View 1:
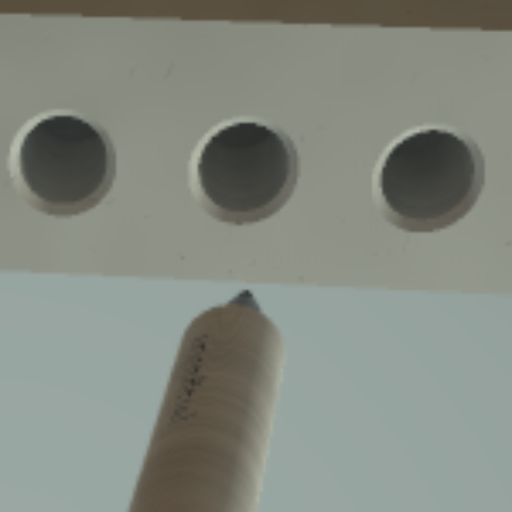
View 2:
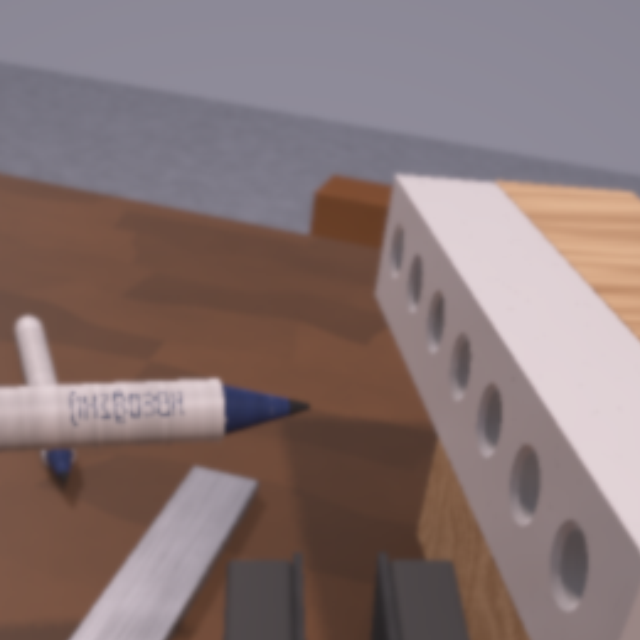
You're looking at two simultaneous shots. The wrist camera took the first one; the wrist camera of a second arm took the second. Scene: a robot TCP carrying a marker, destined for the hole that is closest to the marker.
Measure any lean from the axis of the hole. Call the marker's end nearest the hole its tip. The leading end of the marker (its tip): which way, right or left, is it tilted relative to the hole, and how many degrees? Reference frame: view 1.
Right, 6°

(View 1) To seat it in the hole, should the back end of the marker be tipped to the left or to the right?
right

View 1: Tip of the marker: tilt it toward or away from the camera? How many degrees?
Toward, 4°

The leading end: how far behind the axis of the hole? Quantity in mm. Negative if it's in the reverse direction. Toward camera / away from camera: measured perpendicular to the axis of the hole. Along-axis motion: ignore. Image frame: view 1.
1.0
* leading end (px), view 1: [246, 294]
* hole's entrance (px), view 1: [243, 171]
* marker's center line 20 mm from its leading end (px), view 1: [229, 365]
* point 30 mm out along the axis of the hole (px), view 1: [247, 265]
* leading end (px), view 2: [309, 406]
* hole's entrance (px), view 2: [489, 420]
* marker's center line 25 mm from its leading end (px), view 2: [179, 412]
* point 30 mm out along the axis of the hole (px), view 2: [338, 412]
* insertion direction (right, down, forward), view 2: [0.99, 0.03, 0.13]
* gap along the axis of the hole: 35.9 mm
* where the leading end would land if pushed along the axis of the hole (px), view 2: [490, 415]
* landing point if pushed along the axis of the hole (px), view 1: [242, 179]

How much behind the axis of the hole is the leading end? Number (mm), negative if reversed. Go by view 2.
-0.5

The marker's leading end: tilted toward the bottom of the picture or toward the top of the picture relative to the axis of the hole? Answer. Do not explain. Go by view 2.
up

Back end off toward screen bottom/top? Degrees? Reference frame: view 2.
Toward screen bottom, 5°
